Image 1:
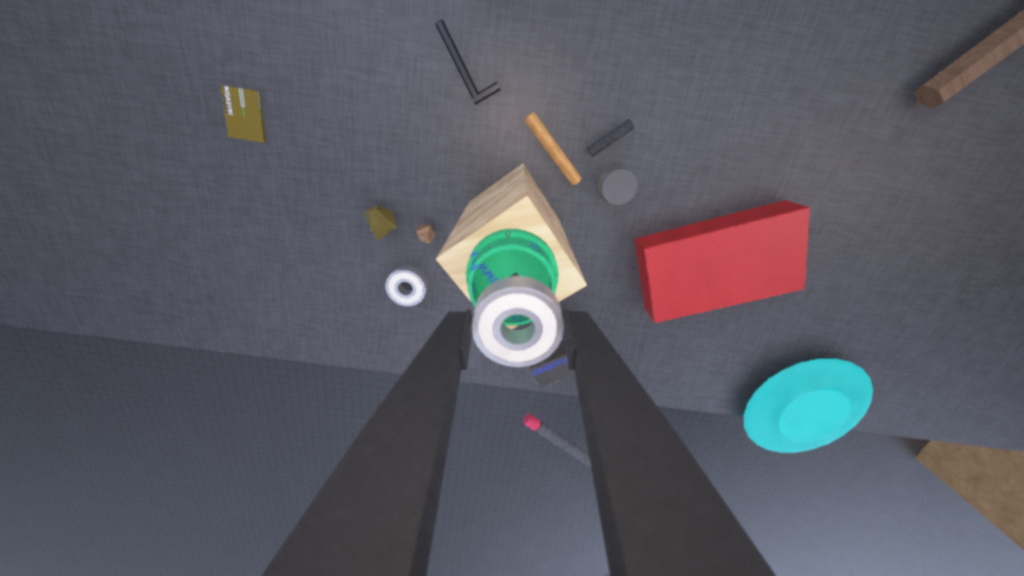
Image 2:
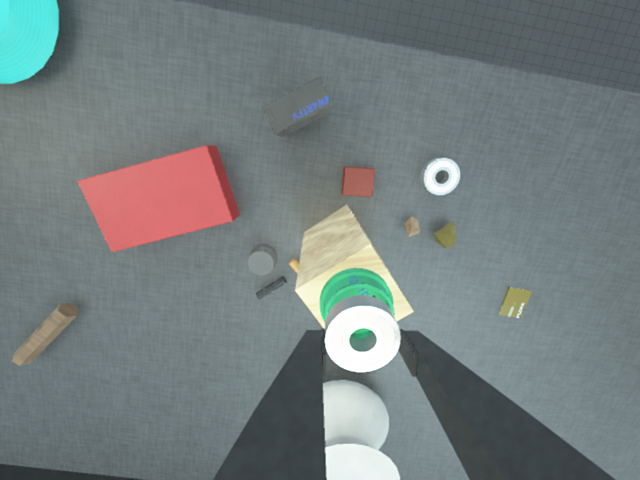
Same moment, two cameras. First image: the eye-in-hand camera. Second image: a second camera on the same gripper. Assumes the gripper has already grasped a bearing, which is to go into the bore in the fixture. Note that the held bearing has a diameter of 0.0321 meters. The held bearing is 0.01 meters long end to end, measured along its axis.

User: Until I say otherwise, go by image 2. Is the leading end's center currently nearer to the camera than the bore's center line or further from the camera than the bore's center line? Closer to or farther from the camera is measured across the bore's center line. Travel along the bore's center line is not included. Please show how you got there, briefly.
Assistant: Image 2: leading end at [359, 327], bore at [359, 316]
Image 1: leading end at [517, 315], bore at [511, 287]
Let g be the gap along the axis, d the offset away from image 2's camera, and s the offset to the right in image 2
s ≈ -1.1 mm
In image 2 it looks 4.5 mm out along the axis: 0.53 g + 0.85 d + 0.01 s = 4.5
In image 1 it looks 10.4 mm out along the axis: 0.42 g - 0.87 d + 0.28 s = 10.4
Solving: g = 15.9 mm, d = -4.6 mm
=> nearer

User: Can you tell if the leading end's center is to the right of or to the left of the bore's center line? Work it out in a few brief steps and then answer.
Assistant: Leading end at [359, 327], bore at [359, 316]
Gap along the axis ≈ 16.0 mm
Pushed straight in, it lands at [355, 309]
Its miss has a component of 2.1 px to the left
Scale that way ≈ 1.98 px/mm
Offset = 2.1 / 1.98 = 1.1 mm
=> left
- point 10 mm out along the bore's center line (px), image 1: [511, 298]
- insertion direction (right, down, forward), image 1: [0.01, -0.42, 0.91]
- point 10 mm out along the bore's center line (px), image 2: [362, 327]
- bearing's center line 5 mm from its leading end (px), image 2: [361, 333]
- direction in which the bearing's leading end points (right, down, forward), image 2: [-0.01, -0.28, 0.96]
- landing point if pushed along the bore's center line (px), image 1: [517, 296]
